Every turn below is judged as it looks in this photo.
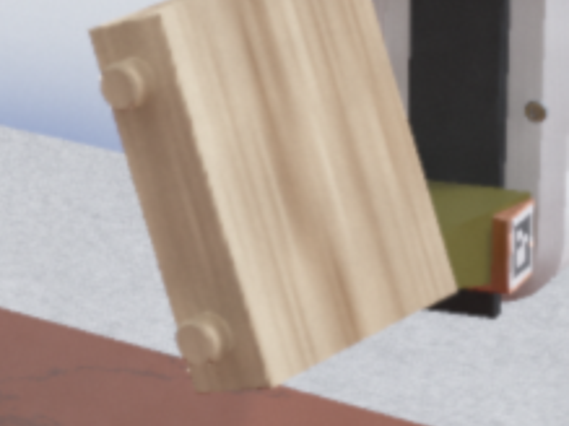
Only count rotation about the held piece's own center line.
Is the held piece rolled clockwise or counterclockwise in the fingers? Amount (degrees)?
counterclockwise, 17°
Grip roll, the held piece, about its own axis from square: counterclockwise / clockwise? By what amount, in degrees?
counterclockwise, 17°
